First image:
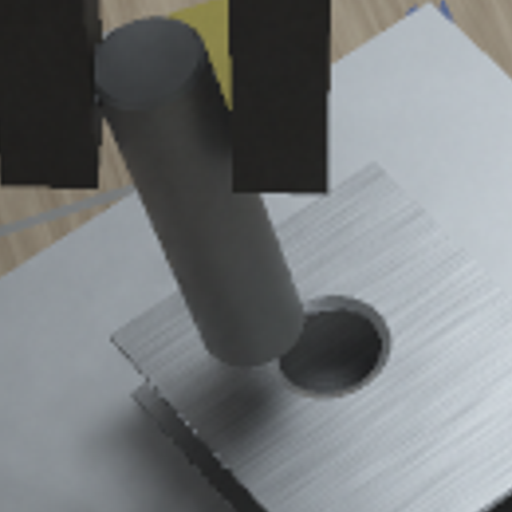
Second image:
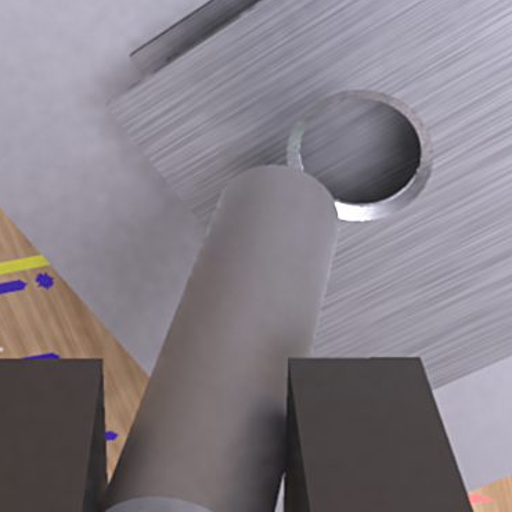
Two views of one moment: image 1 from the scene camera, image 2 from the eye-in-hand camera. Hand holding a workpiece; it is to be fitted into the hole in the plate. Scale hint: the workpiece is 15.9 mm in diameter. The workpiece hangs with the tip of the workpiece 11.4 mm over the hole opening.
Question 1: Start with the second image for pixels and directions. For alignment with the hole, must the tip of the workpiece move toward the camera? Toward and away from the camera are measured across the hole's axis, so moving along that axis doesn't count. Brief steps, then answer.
The second image: tip at (278, 216), hole at (359, 157)
The first image: tip at (253, 326), hole at (328, 346)
Let g be the gap along the axis, d the offset away from the second image's camera, and s the offset to the right in the second image
s ≈ -9.3 mm
In the second image it looks 8.4 mm out along the axis: 0.47 g + 0.88 d + 0.05 s = 8.4
In the first image it looks 5.8 mm out along the axis: 0.59 g - 0.77 d - 0.23 s = 5.8
Solving: g = 11.4 mm, d = 4.0 mm
Answer: yes
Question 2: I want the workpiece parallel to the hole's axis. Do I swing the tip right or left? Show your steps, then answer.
Tip at (278, 216)
50 mm back along its center line: (198, 479)
If it were straight, that would be at (227, 480)
The difference has a component of 29.1 px left
At about 10.31 px/mm, that's 29.1 / 10.31 = 2.8 mm
Its rear end leans asin(2.8 / 50) = 3° that way, so its tip points right
Answer: left
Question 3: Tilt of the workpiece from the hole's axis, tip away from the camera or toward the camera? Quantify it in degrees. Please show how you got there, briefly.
If it were straight, the workpiece would be seen about 31° from end-on
It's seen about 32° from end-on
Its rear end leans 32 - 31 = 1° away from the camera, so its tip points toward the camera
Answer: toward, 1°
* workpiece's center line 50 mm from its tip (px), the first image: (168, 116)
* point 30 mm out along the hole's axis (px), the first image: (297, 228)
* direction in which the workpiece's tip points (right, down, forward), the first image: [0.11, 0.50, 0.86]
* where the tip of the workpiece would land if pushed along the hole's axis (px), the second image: (287, 174)
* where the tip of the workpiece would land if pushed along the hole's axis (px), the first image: (266, 369)
